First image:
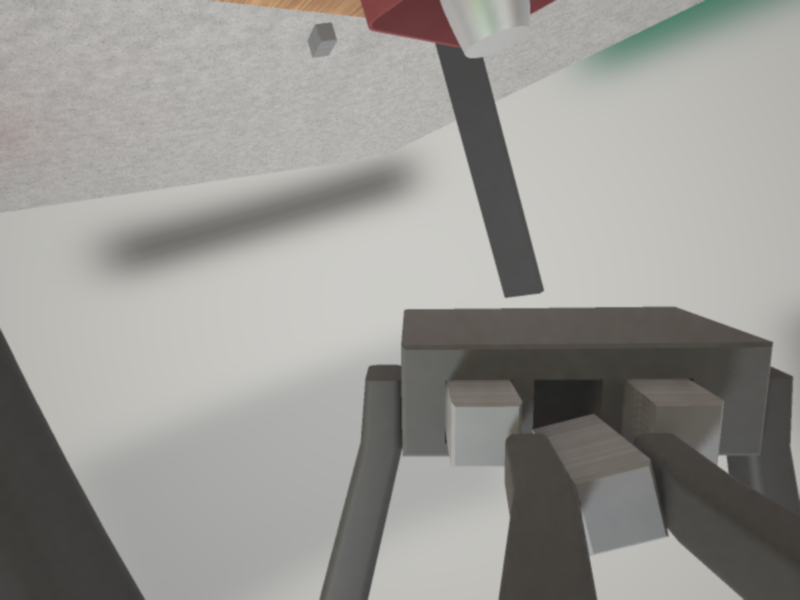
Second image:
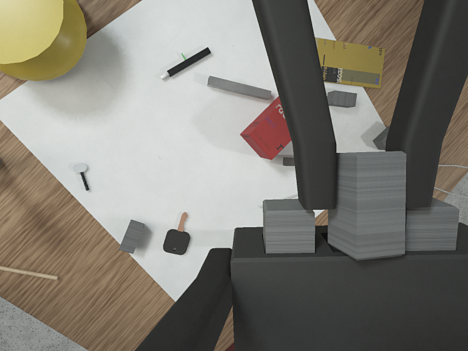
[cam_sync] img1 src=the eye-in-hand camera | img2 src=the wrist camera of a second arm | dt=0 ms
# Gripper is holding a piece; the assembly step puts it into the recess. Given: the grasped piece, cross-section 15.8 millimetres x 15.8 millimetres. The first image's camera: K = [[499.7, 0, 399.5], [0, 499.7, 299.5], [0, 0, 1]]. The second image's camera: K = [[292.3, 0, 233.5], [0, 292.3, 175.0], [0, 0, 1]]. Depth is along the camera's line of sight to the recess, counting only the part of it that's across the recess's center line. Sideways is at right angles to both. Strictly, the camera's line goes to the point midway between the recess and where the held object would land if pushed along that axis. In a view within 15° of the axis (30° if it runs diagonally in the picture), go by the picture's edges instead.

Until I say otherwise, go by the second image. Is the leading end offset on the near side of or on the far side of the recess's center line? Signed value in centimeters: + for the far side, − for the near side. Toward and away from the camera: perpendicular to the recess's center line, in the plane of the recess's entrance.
-0.9
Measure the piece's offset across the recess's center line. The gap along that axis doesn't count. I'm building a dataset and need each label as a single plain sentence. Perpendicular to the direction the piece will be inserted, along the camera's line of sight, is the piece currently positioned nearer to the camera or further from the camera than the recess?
It is positioned nearer to the camera.
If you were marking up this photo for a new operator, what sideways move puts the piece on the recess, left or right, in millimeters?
Left, 4 mm
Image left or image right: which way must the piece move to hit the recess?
Image left
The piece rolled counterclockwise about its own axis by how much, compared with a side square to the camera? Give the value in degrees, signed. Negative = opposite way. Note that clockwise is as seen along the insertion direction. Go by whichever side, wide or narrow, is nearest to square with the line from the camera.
36
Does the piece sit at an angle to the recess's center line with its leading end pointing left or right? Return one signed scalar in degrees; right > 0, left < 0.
2
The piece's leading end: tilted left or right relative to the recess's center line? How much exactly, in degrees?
Right, 2°
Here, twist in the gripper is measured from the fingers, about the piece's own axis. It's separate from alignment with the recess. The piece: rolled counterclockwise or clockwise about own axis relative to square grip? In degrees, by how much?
Counterclockwise, 14°
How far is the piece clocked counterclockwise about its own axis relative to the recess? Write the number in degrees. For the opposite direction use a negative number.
14
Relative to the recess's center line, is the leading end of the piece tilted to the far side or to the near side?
Near side
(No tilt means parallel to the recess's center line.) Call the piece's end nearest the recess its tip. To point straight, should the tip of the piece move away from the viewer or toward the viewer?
away
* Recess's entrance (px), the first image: [567, 411]
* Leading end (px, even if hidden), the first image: [569, 450]
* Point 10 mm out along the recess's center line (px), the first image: [580, 428]
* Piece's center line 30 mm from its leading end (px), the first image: [618, 507]
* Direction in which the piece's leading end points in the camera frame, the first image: [0.02, -0.07, 1.00]
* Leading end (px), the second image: [363, 250]
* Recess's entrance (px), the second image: [350, 241]
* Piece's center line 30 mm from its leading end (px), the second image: [364, 155]
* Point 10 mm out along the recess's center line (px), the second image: [351, 213]
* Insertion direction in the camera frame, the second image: [0.04, 0.98, 0.18]
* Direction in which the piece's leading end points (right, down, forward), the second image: [0.03, 1.00, 0.07]
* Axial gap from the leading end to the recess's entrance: 0.1 cm
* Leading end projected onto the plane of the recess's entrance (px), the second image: [363, 253]
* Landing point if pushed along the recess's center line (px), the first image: [568, 448]
